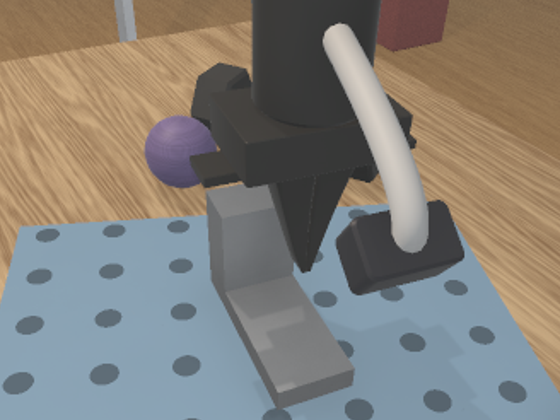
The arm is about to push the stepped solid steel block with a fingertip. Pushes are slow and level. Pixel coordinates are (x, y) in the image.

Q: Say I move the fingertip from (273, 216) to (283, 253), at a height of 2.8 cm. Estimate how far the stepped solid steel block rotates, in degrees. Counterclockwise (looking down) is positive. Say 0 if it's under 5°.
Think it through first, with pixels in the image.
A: In the image, it goes mostly down.
The center of mass is at (263, 277).
The push's line passes right of the center of mass.
Pushing down, right of the center of mass, turns it clockwise.
Answer: -6
